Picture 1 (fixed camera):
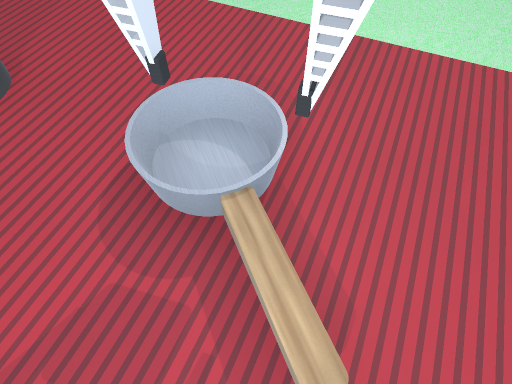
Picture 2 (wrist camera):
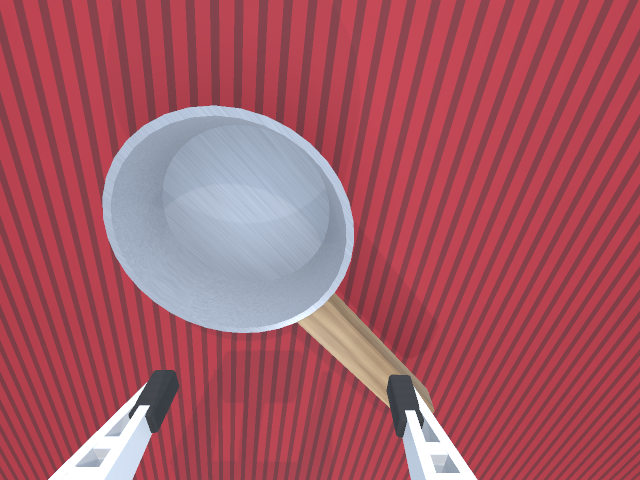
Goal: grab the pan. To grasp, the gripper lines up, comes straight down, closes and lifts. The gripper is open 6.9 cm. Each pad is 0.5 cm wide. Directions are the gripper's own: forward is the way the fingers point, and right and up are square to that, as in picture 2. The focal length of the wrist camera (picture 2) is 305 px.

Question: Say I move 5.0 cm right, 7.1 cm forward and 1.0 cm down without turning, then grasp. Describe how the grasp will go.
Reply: A finger hits the pan on the way in.

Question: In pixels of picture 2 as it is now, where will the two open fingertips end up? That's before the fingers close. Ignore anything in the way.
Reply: (325, 284) and (449, 286)
